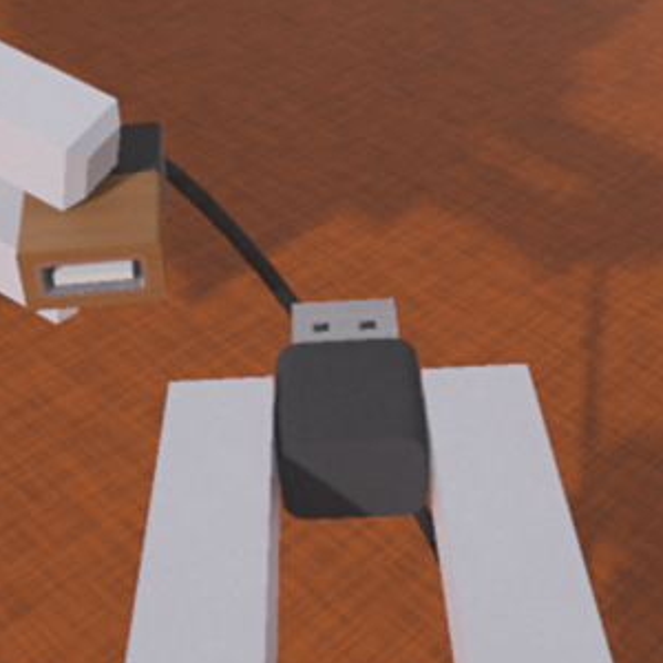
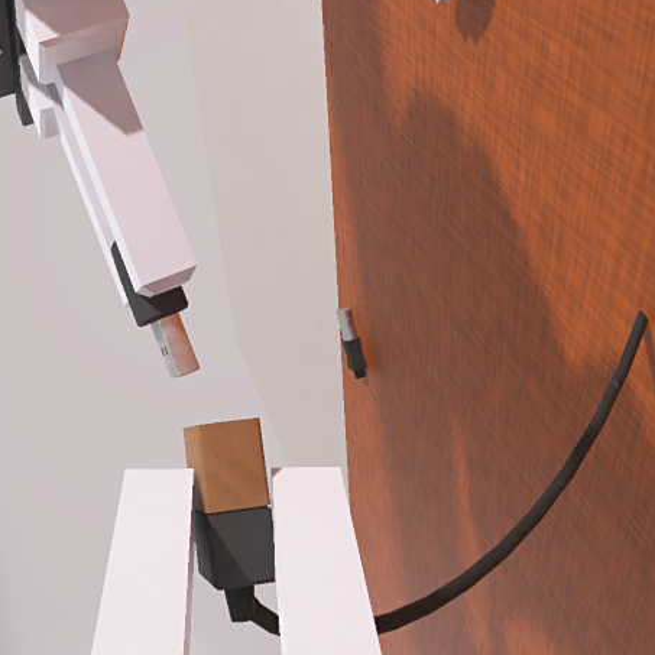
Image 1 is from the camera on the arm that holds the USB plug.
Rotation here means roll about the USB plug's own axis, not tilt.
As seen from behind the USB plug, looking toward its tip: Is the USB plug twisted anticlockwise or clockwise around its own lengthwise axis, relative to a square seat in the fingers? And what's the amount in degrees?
0 degrees

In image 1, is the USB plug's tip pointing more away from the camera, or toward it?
Away
